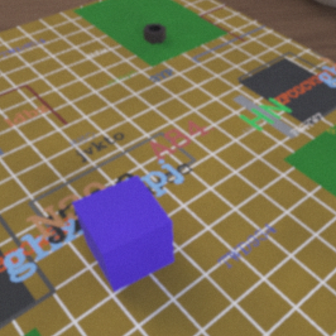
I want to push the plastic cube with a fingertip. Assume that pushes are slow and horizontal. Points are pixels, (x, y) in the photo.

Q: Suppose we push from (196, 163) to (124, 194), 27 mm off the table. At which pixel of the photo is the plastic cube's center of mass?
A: (126, 233)

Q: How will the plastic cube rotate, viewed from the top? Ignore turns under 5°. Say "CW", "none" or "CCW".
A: CCW
